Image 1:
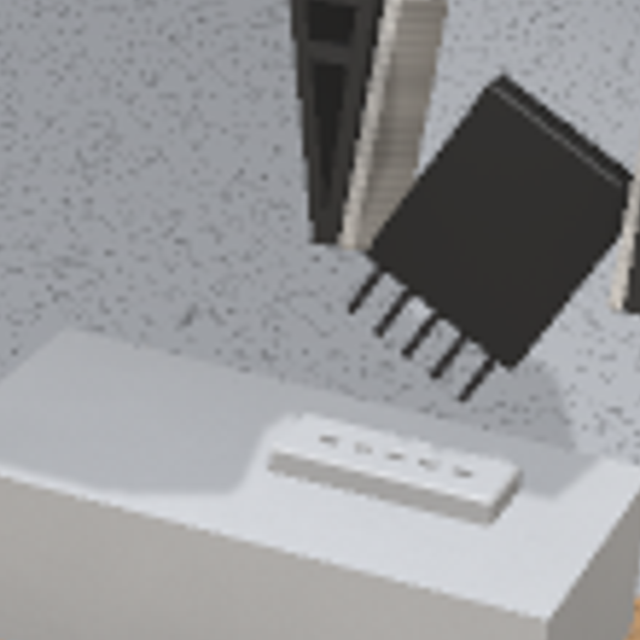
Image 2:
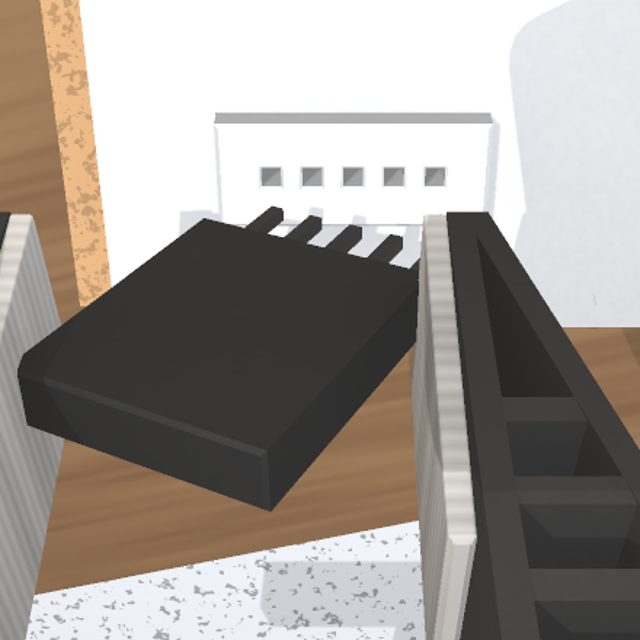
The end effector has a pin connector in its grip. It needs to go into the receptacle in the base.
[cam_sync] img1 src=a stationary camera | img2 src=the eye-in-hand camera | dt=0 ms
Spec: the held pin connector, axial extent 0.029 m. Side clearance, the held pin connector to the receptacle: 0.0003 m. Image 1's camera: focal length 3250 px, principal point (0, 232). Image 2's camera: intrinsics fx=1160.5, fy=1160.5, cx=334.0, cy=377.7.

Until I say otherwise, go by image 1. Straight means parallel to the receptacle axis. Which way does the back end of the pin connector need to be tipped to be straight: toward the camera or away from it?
The back end needs to be tipped away from the camera.
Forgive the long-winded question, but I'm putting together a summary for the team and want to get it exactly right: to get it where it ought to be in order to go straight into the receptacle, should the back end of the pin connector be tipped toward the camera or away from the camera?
Away
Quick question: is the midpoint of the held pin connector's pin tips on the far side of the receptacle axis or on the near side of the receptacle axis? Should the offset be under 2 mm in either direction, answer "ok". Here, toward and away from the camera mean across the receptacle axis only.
ok
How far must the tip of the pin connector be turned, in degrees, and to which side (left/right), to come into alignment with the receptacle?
28 degrees, right
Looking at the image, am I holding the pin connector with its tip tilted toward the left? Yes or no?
Yes
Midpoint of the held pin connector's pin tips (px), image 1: (405, 355)
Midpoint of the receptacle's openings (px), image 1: (396, 455)
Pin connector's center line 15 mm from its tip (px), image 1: (490, 244)
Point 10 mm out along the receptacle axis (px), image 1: (405, 364)
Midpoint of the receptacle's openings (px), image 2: (353, 177)
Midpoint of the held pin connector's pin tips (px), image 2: (355, 231)
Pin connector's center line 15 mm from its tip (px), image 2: (254, 325)
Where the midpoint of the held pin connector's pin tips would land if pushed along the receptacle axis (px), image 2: (353, 177)
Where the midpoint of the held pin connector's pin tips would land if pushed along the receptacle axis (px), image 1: (395, 455)
